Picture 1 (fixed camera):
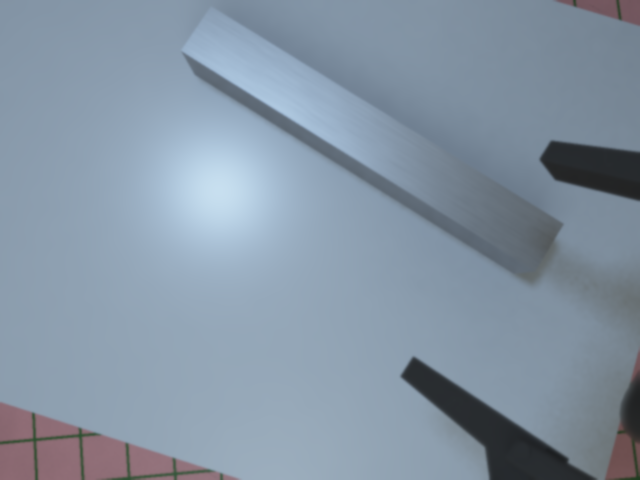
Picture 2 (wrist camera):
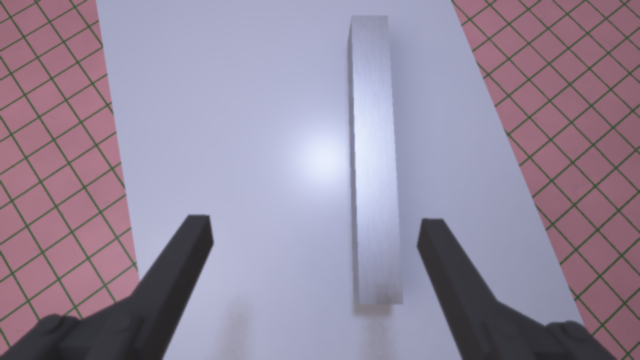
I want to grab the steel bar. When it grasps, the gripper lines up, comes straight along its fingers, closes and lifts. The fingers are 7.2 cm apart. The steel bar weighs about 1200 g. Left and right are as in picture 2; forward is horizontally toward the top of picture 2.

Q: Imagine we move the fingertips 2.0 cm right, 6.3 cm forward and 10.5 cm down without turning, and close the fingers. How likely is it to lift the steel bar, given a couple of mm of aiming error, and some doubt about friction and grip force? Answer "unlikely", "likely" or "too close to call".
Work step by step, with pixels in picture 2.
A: Open fingertips: [292, 148] and [395, 150]
Their height above the table: 1.1 cm
Way in: clear.
The fingers overlap it by 3.3 cm from their tips.
Width at the pads: 2.5 cm
Once gripped, the pads press on it head-on.
Weight: about 1200 g
Center of mass: [370, 153]
The pads can hold that.
Answer: likely

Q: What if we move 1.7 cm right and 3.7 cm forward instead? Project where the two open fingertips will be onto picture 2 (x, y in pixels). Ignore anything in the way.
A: [266, 129] and [459, 133]

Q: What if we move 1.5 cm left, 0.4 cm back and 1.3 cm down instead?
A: [182, 243] and [371, 246]
